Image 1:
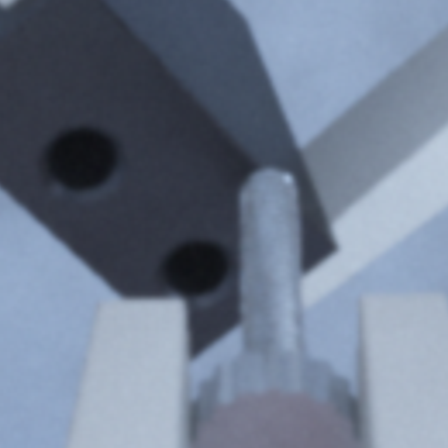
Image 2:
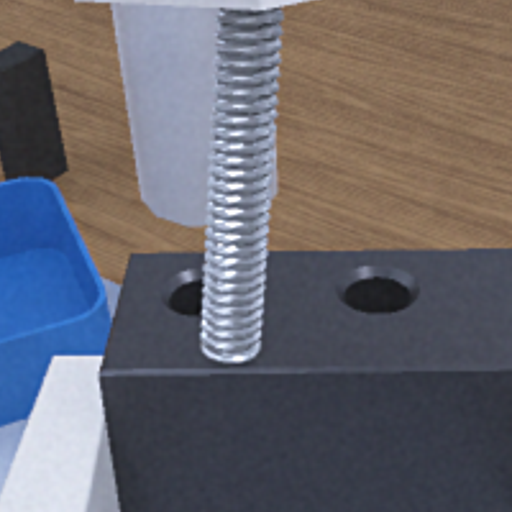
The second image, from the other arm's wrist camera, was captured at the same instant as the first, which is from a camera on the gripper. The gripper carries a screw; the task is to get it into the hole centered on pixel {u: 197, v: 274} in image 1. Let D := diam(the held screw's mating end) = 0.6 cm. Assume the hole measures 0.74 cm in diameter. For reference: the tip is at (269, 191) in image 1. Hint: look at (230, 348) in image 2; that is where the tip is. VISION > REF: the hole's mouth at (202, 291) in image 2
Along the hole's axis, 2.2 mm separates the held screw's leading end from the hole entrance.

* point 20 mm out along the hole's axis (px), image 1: (223, 383)
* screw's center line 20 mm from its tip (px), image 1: (271, 297)
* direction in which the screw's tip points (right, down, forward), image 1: [-0.02, -0.49, 0.87]
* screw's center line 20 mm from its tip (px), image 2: (241, 158)
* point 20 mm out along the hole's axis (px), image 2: (188, 127)
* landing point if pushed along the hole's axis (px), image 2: (231, 366)
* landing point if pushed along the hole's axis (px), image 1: (265, 181)
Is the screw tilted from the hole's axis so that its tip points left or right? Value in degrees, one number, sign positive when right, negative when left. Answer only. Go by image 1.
9
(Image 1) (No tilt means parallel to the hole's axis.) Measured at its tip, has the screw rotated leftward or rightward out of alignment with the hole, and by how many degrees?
Rightward, 9°
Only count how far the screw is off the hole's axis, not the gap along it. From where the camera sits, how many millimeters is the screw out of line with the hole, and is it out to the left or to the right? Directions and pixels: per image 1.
10 mm, to the right
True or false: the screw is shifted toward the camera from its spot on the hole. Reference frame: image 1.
True
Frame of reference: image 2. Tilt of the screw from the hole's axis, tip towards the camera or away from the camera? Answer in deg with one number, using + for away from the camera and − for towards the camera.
-7
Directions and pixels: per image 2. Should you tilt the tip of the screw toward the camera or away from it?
away
